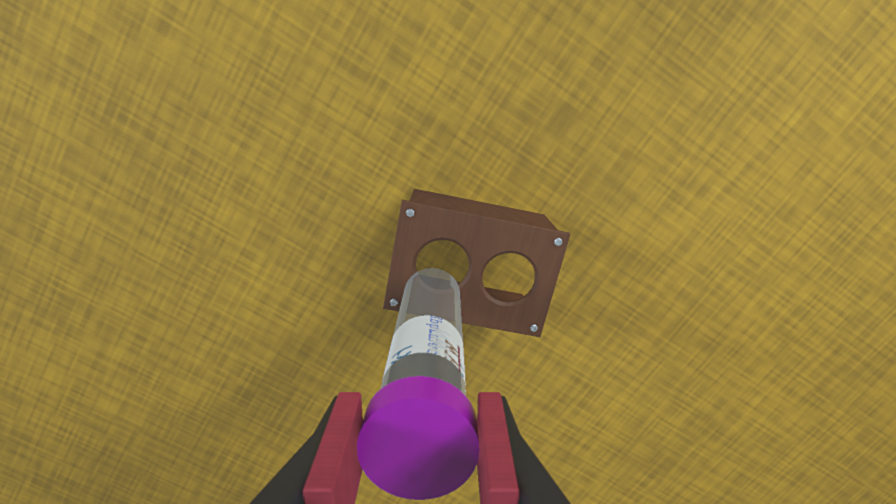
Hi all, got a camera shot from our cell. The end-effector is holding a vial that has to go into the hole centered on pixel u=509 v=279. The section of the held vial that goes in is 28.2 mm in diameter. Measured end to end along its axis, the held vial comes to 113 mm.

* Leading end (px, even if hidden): (432, 293)
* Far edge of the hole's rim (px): (511, 303)
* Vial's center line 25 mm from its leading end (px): (430, 314)
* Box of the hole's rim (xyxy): [482, 253, 535, 303]
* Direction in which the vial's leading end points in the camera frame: [0.01, -0.29, 0.96]
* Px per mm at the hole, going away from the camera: 1.7
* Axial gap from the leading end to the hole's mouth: 1.87 cm
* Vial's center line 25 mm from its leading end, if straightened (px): (430, 315)
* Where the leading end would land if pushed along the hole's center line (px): (433, 280)
